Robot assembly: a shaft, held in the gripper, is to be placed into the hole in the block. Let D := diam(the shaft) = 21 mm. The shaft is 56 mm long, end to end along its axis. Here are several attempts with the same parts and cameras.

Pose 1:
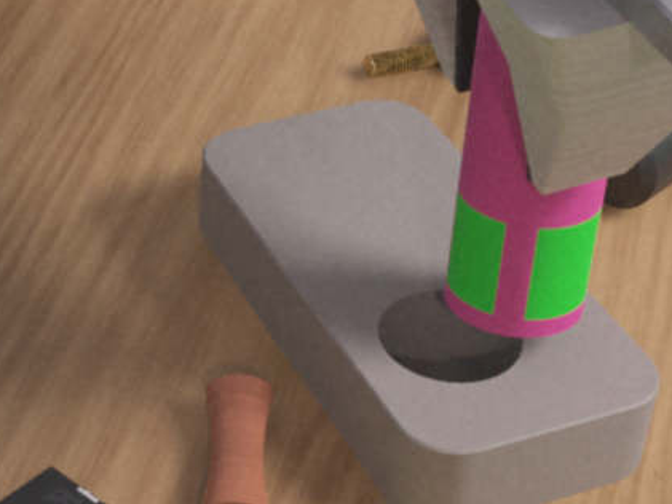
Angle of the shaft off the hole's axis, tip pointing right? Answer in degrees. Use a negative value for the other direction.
1
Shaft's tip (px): (513, 299)
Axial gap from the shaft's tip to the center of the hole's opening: 5.2 mm

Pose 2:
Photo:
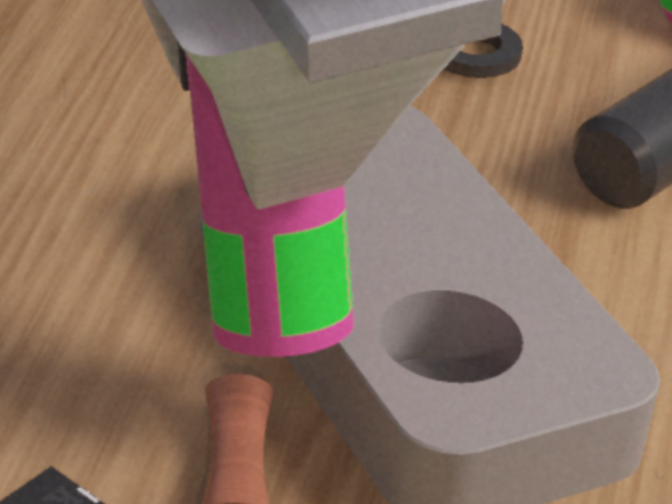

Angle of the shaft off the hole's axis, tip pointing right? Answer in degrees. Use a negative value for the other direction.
9
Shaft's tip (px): (283, 328)
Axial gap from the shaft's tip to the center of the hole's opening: 4.2 mm
